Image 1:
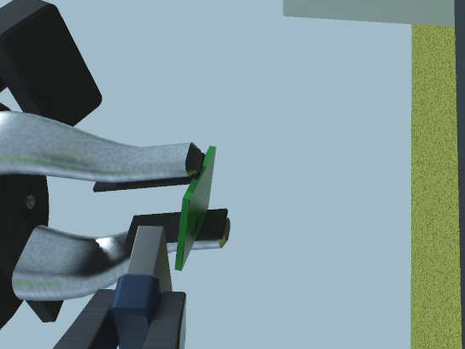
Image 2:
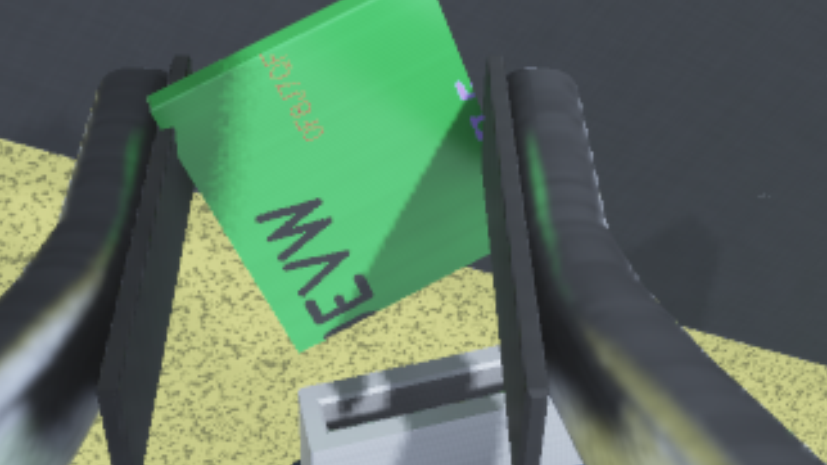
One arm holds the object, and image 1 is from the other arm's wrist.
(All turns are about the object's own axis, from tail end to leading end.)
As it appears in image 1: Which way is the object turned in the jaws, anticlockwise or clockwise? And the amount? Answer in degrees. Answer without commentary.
clockwise, 19.2°
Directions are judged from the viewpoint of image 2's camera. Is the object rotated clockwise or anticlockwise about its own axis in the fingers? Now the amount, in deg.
anticlockwise, 19.2°
